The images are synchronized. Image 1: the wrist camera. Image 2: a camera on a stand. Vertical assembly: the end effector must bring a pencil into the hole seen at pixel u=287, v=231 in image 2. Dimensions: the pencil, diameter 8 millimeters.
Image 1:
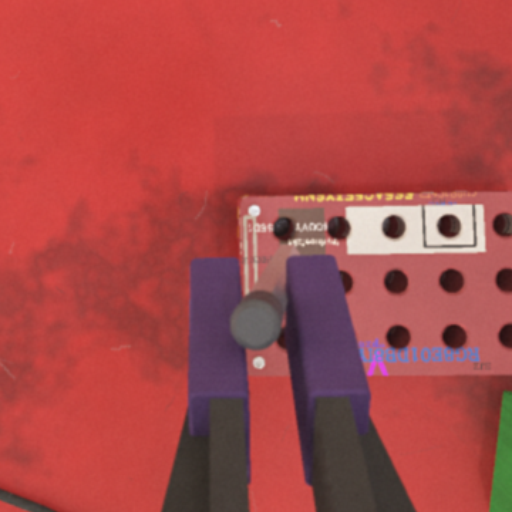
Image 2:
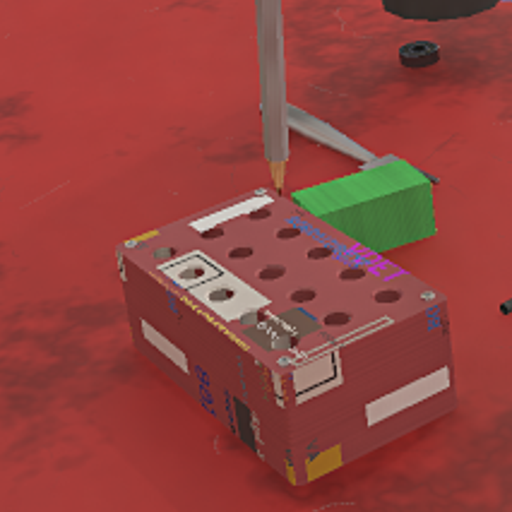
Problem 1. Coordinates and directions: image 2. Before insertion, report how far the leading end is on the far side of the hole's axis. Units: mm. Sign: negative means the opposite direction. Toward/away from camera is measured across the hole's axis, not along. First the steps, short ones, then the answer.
Image 2: leading end at [279, 196], hole at [287, 231]
Image 1: leading end at [289, 251], hole at [455, 337]
Let g be the gap along the axis, d the offset away from image 2's camera, and s the offset to the right in image 2
s ≈ -1.3 mm
In image 2 it looks 11.9 mm out along the axis: 0.88 g + 0.47 d = 11.9
In image 1 it looks -54.9 mm out along the axis: 0.34 g + 0.94 d + 0.08 s = -54.9
Solving: g = 55.3 mm, d = -78.3 mm
Answer: -78.3
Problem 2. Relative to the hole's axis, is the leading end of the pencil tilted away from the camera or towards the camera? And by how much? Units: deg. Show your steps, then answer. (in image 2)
Leading end at [279, 196]
50 mm back along its center line: [271, 63]
If it were straight, that would be at [259, 56]
The difference has a component of 7.1 px towards the camera
At about 1.18 px/mm, that's 7.1 / 1.18 = 6.0 mm
Its tail end leans asin(6.0 / 50) = 7° that way, so its leading end points away from the camera
Answer: Away, 7°
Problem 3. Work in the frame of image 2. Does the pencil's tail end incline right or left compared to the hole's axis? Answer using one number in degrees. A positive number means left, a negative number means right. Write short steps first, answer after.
Leading end at [279, 196]
50 mm back along its center line: [271, 63]
If it were straight, that would be at [259, 56]
The difference has a component of 11.3 px right
At about 3.15 px/mm, that's 11.3 / 3.15 = 3.6 mm
Its tail end leans asin(3.6 / 50) = 4° that way, so its leading end points left
Answer: -4
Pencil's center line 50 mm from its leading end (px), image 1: [281, 269]
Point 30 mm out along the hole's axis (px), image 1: [482, 354]
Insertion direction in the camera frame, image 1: [0.07, 0.07, 1.00]
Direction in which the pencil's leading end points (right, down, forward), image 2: [0.07, 0.88, 0.46]
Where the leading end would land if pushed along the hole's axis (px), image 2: [299, 340]
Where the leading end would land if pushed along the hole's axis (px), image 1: [276, 239]
